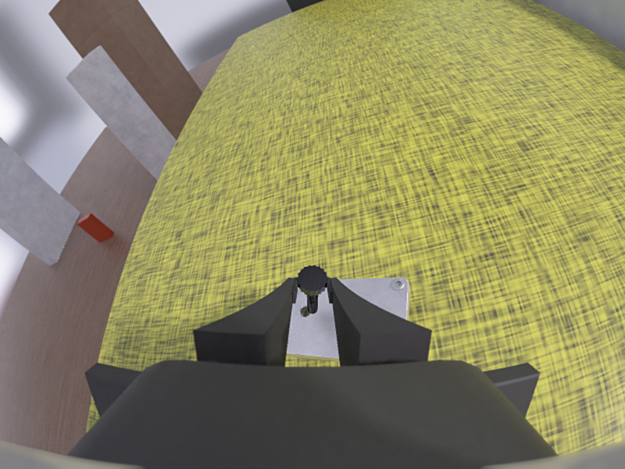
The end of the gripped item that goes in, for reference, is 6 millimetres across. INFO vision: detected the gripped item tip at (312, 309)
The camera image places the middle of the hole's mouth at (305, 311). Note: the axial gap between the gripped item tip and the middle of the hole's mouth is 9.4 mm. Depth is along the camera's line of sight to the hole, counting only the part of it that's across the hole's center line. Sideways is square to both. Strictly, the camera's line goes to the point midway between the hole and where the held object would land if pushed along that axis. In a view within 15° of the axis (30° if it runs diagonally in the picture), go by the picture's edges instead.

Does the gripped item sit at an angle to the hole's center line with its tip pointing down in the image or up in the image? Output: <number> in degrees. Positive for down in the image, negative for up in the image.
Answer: +17
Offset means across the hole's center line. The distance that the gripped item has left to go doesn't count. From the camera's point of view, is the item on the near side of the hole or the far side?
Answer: The near side.
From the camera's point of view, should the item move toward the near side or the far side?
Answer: Toward the far side.
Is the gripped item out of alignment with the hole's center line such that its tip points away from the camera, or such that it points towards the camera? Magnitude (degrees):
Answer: away, 15 degrees
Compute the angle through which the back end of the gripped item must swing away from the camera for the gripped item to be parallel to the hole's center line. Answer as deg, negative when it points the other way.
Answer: +15
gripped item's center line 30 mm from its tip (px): (312, 284)
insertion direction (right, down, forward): [0.38, 0.56, 0.74]
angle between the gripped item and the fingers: 45 degrees
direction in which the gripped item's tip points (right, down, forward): [0.00, 0.62, 0.79]
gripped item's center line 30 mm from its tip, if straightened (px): (289, 287)
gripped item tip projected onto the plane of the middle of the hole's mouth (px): (318, 315)
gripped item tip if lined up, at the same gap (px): (298, 305)
